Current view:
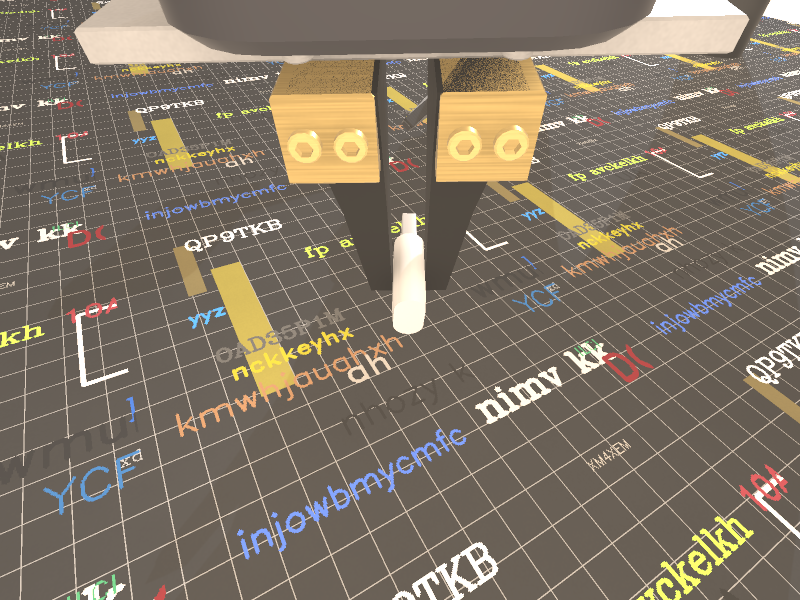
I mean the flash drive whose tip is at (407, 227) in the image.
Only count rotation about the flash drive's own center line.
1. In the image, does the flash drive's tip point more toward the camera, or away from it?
Away

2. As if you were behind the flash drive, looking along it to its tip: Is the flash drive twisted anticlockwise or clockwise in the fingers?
Clockwise
